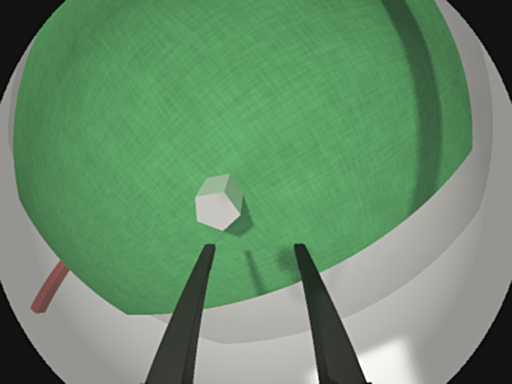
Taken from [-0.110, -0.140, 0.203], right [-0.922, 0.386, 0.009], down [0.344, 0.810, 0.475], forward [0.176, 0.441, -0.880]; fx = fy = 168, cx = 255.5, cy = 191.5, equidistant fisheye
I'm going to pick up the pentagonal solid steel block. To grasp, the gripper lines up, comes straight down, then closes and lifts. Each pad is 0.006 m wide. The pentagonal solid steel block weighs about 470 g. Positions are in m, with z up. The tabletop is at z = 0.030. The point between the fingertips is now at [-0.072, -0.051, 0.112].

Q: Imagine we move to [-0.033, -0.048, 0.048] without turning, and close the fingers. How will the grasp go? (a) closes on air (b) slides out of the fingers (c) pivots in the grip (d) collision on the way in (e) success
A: b

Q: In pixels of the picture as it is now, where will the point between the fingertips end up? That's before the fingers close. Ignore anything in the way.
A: [224, 215]

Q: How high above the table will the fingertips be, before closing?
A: 0.018 m

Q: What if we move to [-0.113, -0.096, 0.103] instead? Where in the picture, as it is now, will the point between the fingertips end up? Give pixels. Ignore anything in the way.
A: [285, 172]
